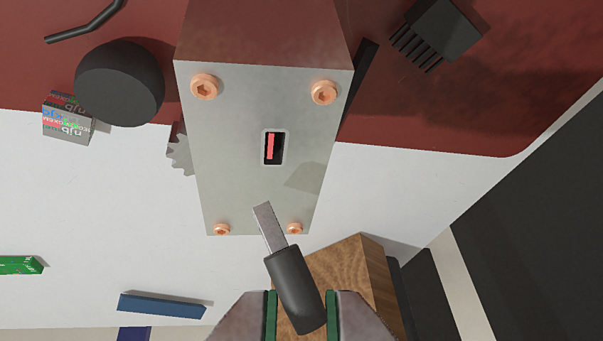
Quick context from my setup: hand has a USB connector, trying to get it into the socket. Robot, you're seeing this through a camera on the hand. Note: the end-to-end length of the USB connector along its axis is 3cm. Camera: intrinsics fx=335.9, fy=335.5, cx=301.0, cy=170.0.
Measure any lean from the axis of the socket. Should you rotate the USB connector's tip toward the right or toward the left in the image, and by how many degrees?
Toward the right, 22.3°

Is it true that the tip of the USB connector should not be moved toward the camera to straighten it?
Yes

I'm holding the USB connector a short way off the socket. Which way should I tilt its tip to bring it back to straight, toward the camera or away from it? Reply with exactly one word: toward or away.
away

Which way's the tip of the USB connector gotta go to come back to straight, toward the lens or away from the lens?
Away

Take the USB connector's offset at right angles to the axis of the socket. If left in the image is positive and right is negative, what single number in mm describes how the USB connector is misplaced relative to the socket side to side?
+4.0 mm

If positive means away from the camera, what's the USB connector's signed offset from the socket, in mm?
+8.2 mm
